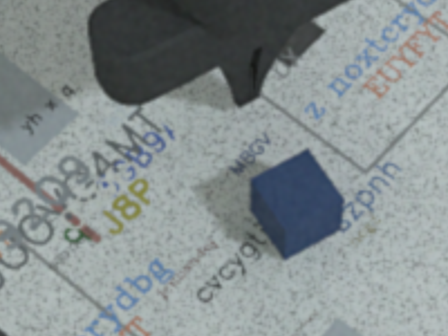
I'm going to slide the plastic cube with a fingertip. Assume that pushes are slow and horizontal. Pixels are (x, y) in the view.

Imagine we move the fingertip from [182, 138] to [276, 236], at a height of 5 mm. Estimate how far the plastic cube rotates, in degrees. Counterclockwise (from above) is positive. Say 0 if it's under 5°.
31
